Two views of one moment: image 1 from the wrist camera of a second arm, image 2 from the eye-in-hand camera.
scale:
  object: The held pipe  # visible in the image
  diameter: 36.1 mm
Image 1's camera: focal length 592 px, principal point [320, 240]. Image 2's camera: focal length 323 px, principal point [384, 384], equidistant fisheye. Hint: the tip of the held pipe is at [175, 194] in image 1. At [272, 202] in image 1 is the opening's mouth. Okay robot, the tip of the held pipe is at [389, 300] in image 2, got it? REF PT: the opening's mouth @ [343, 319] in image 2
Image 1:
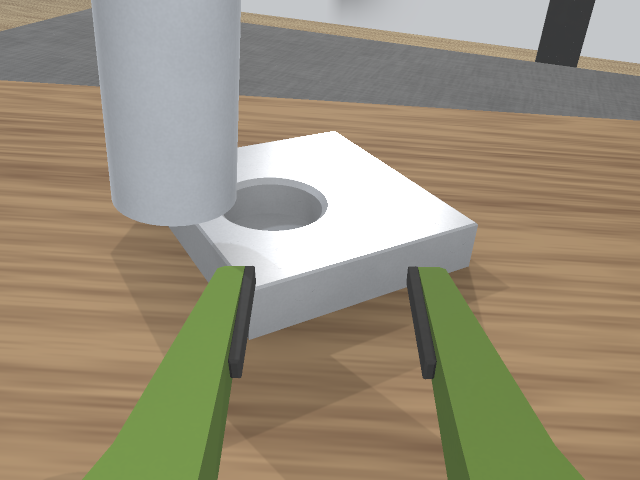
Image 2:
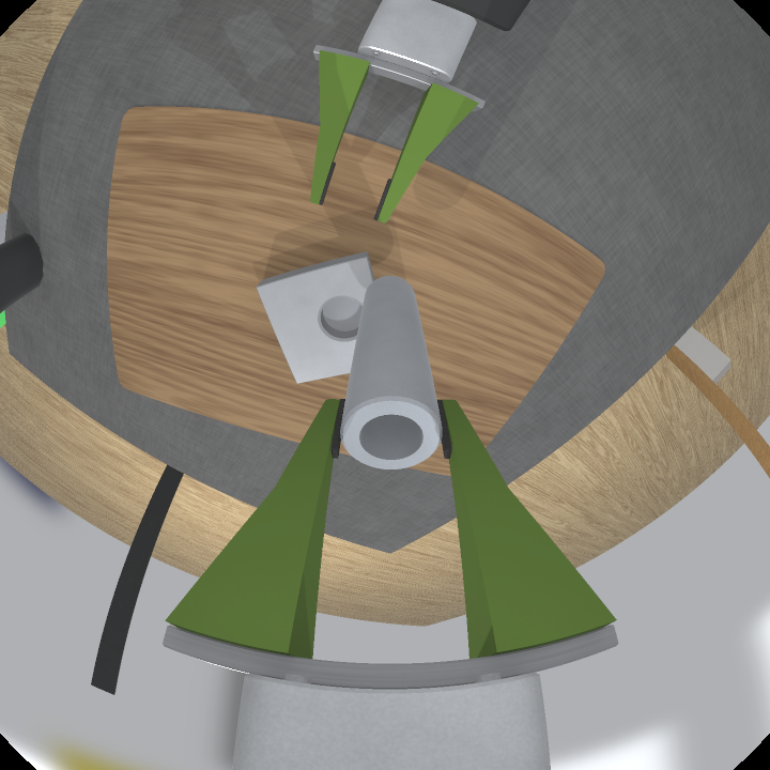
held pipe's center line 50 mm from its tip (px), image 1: [168, 20]
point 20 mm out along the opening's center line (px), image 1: [272, 151]
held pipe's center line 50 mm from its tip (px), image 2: [390, 330]
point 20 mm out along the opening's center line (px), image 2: [340, 331]
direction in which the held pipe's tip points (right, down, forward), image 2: [0.01, -0.58, 0.81]
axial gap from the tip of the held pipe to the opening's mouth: 19.0 mm
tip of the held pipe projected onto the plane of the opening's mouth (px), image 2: [388, 290]
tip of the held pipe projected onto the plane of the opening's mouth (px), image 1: [179, 248]
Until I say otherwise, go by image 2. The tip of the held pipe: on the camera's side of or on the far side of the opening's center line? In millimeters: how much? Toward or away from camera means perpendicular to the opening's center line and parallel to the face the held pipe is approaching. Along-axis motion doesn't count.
camera's side, 26.6 mm
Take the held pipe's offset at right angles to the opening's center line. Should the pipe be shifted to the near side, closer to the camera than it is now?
No
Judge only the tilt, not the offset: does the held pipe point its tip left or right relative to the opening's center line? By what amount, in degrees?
right, 2 deg
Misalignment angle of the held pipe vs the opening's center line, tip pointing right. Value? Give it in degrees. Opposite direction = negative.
2
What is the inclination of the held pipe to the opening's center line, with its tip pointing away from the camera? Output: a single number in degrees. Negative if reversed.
1
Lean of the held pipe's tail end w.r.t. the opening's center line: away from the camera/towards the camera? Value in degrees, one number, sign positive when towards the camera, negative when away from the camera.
1
